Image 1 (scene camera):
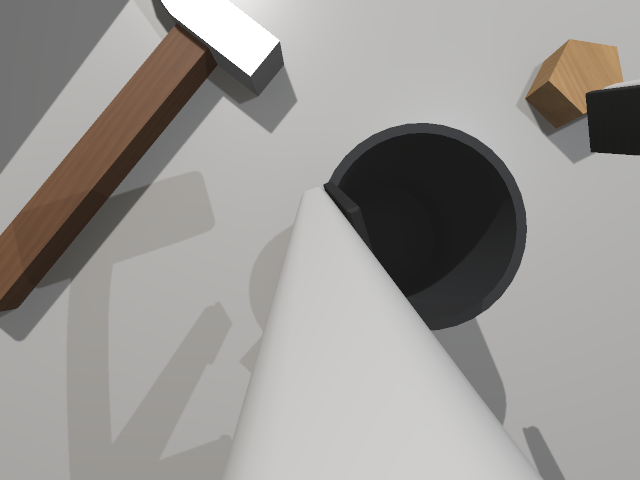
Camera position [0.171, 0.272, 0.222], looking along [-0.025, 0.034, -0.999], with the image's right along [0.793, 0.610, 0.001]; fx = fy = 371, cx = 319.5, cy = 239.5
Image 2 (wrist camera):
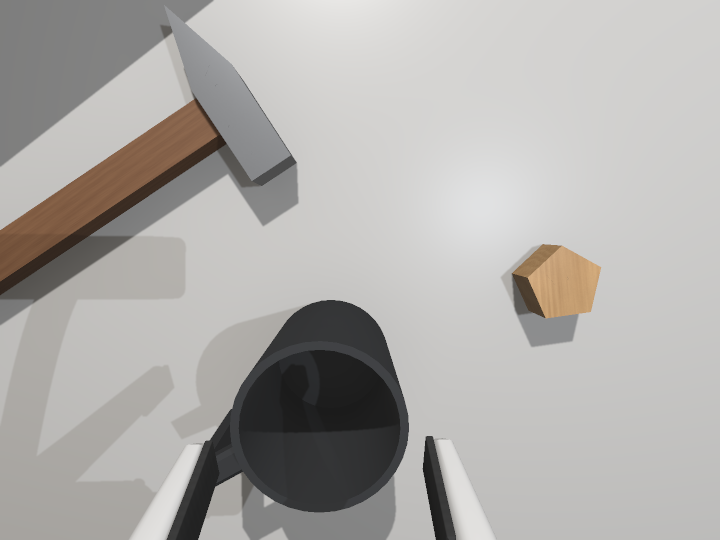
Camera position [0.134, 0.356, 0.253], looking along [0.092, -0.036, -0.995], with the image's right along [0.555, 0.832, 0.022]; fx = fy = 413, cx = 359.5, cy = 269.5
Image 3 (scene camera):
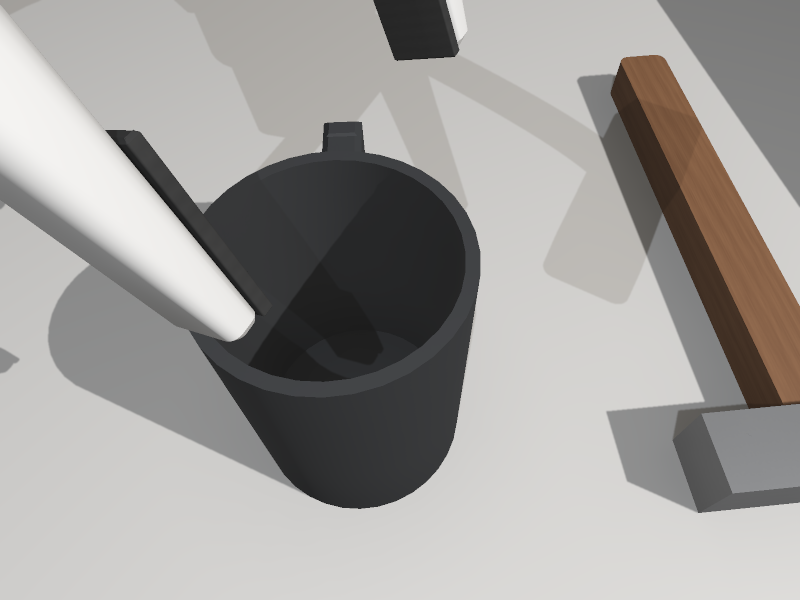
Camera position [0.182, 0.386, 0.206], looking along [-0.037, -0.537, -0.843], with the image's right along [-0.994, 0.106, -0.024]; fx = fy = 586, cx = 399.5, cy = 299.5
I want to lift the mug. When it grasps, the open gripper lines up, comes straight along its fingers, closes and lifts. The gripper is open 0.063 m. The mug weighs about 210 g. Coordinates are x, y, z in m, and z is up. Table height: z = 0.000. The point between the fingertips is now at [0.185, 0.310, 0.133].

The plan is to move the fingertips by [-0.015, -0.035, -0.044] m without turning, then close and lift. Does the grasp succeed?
Yes

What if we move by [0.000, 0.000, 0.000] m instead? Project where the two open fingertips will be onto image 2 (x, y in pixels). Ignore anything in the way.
[217, 457] and [424, 453]

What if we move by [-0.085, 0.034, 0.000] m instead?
[138, 154] and [362, 153]

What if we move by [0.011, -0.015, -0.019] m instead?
[216, 474] and [394, 470]

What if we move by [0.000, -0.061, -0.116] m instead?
[196, 404] and [303, 402]
